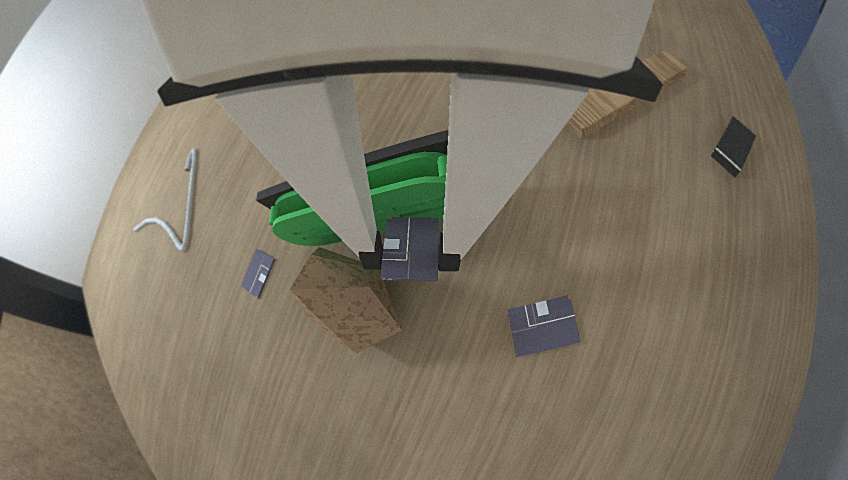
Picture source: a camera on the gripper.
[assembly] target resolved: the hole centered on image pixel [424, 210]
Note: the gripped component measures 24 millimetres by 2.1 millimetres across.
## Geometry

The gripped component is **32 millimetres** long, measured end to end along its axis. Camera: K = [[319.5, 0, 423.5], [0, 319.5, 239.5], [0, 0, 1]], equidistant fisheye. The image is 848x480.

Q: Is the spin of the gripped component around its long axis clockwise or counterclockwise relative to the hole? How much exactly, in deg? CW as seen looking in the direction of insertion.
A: clockwise, 18.8°
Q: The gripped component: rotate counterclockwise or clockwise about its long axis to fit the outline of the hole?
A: counterclockwise
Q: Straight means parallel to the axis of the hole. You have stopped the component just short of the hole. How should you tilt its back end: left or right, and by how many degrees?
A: Right, 5.7°
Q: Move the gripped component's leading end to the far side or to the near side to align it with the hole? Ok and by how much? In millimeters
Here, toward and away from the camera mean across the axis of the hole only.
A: far side, 1.2 mm
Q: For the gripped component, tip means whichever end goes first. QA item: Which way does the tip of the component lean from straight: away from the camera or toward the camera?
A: The tip leans 12.0° away from the camera.
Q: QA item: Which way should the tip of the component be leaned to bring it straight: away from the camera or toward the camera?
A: The tip should be leaned 12.0° toward the camera.
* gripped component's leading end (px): (412, 218)
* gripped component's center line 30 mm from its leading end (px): (409, 275)
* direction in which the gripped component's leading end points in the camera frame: [0.03, -0.84, 0.55]
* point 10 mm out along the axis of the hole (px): (426, 230)
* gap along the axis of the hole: 4.1 mm
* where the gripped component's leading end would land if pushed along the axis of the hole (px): (412, 210)
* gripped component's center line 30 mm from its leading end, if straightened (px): (417, 280)
